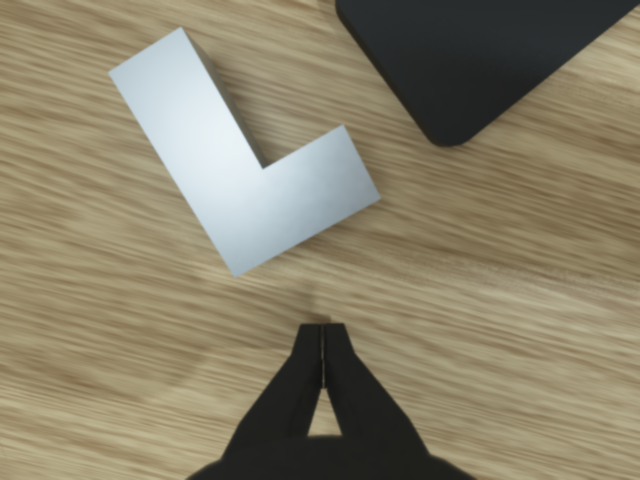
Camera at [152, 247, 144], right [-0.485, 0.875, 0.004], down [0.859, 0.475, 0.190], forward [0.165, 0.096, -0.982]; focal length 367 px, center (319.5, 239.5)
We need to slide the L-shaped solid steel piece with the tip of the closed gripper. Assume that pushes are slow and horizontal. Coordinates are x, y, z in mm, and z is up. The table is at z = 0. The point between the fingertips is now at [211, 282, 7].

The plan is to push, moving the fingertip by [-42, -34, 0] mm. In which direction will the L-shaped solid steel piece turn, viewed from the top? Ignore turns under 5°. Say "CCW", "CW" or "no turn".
CCW
